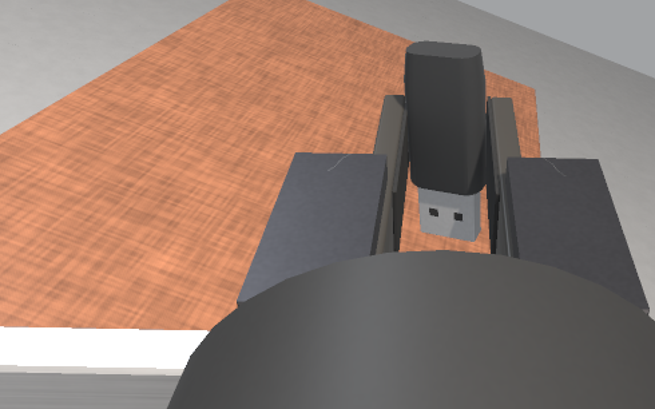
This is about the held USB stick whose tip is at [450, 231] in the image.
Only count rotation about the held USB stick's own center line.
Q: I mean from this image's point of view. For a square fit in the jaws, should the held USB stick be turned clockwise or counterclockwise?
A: counterclockwise
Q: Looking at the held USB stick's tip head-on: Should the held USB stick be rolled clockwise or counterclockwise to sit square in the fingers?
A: clockwise
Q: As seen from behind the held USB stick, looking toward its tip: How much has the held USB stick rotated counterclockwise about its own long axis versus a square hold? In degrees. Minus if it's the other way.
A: -20
